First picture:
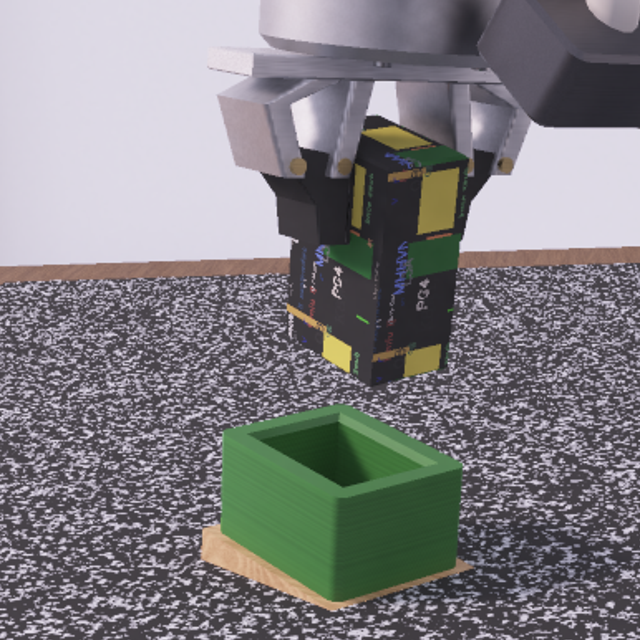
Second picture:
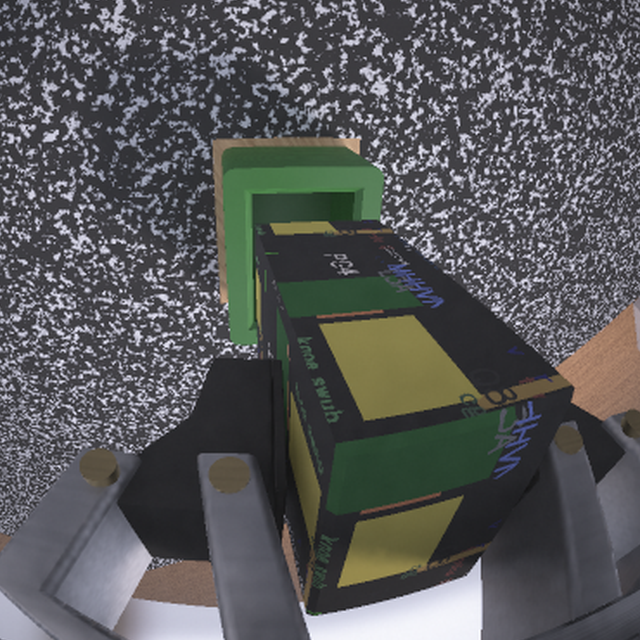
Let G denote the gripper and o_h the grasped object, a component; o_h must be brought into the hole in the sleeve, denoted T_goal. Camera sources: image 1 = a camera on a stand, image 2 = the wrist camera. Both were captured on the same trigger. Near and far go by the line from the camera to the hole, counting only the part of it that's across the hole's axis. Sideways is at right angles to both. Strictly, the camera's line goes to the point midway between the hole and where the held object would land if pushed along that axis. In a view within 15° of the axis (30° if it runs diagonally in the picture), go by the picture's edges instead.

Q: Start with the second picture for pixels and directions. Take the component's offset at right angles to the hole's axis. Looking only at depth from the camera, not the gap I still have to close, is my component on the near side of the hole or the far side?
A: It's on the near side.
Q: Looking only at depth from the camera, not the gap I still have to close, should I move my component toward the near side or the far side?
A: Toward the far side.
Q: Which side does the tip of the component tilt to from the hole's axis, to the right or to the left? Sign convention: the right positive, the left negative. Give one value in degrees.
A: -3
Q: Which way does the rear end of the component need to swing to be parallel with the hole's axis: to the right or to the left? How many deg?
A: Left, 3°
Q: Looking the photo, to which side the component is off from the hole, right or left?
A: Left
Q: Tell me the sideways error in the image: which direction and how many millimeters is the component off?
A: Left, 1 mm
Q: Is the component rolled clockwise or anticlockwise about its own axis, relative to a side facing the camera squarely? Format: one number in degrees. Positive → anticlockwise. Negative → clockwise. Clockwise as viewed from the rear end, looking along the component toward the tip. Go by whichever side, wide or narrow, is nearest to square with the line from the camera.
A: -26
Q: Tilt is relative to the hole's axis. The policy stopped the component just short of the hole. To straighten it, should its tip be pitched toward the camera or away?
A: Its tip should be pitched toward the camera.
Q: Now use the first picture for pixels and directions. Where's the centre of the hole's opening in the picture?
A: (341, 448)
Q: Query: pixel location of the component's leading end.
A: (365, 352)
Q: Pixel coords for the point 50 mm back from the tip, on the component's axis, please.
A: (379, 188)
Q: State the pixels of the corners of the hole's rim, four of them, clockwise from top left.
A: (256, 434), (338, 415), (428, 462), (344, 483)
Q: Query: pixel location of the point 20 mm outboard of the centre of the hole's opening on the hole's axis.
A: (344, 385)
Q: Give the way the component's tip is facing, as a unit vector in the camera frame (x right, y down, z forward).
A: [-0.09, 0.88, 0.46]
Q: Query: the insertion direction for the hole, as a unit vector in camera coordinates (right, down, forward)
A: [-0.06, 0.92, 0.40]
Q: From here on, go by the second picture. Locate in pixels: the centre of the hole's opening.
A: (303, 263)
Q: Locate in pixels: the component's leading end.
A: (314, 303)
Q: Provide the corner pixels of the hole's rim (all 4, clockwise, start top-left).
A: (252, 196), (357, 193), (344, 318), (254, 324)
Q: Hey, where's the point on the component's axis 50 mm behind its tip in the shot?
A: (391, 460)
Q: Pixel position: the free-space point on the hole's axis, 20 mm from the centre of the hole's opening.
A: (316, 296)
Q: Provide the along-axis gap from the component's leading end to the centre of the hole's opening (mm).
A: 31 mm
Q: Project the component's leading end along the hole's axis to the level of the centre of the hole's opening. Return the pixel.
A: (292, 249)
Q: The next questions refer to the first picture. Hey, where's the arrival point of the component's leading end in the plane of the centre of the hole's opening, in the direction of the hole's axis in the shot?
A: (360, 451)
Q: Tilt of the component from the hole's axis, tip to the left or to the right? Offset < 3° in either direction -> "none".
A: none
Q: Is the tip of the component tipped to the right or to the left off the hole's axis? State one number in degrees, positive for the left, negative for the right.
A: 2
